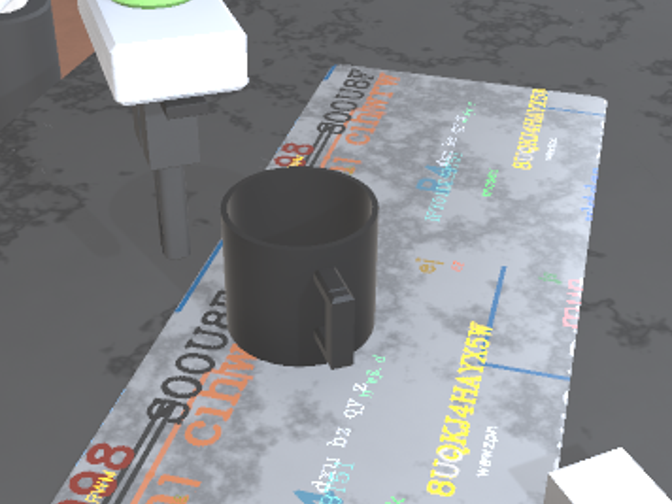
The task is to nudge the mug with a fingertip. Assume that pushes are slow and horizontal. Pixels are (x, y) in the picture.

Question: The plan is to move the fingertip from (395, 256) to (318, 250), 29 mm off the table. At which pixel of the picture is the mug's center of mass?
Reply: (303, 279)

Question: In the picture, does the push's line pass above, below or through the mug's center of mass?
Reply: Above it

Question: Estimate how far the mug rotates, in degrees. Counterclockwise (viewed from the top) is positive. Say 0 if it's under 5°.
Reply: 24
